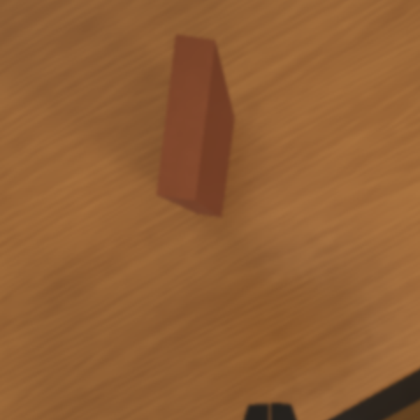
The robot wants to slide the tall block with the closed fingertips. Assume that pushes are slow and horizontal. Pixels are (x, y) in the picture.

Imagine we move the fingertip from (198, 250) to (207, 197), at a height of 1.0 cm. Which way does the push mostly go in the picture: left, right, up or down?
up

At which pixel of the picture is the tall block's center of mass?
(204, 147)

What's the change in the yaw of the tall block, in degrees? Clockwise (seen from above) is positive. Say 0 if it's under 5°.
0
